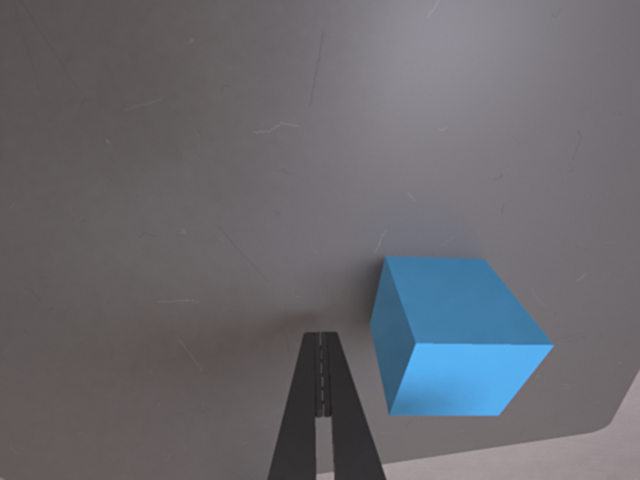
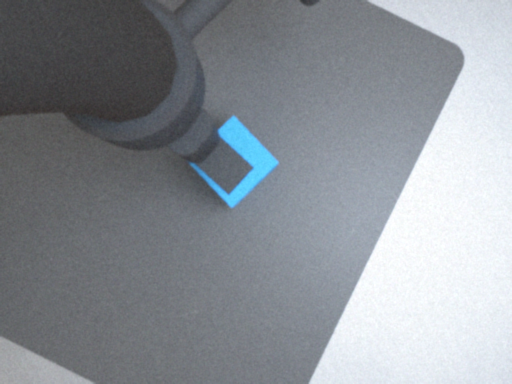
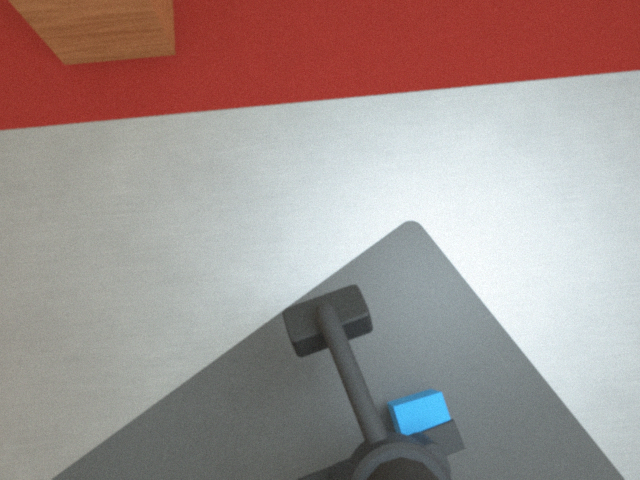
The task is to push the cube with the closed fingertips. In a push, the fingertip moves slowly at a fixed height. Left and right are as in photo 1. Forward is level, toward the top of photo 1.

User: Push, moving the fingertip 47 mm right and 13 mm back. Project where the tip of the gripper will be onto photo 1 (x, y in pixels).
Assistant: (428, 351)

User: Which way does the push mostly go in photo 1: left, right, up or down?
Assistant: right

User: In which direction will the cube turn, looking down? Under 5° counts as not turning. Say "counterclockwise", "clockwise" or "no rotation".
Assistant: counterclockwise
